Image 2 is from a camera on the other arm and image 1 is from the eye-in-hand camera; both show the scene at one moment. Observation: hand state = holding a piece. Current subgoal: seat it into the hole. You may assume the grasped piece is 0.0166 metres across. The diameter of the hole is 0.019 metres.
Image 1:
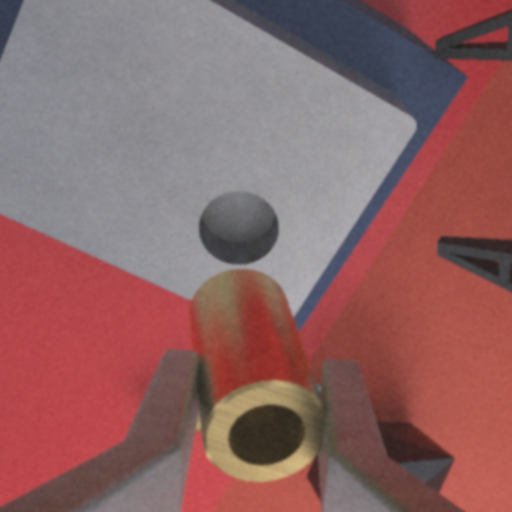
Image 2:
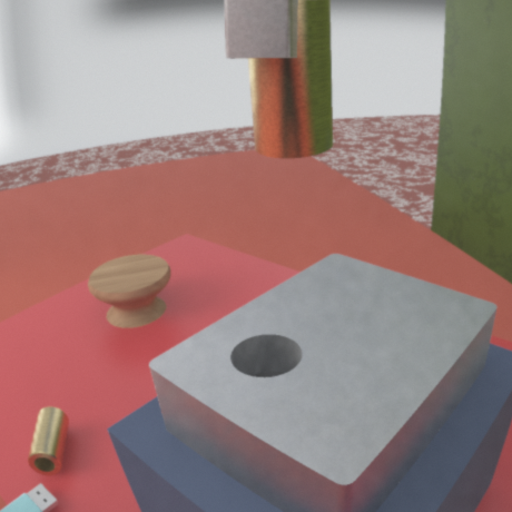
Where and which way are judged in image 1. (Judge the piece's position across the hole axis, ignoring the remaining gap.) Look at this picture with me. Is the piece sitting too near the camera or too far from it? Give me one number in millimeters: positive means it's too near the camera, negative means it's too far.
+9.0 mm
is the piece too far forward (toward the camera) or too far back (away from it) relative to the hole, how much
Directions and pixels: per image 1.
too far forward, 9.0 mm
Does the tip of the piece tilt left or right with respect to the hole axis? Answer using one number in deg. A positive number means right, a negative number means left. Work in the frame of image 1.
-6
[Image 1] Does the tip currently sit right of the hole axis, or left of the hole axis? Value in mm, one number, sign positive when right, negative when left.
-0.3
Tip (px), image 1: (239, 313)
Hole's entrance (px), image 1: (239, 229)
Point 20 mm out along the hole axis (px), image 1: (239, 266)
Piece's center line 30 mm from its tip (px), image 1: (265, 429)
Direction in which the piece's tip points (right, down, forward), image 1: [-0.16, -0.47, 0.87]
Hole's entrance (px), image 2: (266, 354)
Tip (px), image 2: (294, 145)
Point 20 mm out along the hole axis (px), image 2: (261, 288)
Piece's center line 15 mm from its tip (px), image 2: (290, 75)
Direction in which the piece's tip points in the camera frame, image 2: [0.02, 0.83, 0.56]
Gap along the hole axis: 55.2 mm
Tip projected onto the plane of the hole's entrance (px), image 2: (299, 357)
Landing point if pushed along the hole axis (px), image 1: (237, 193)
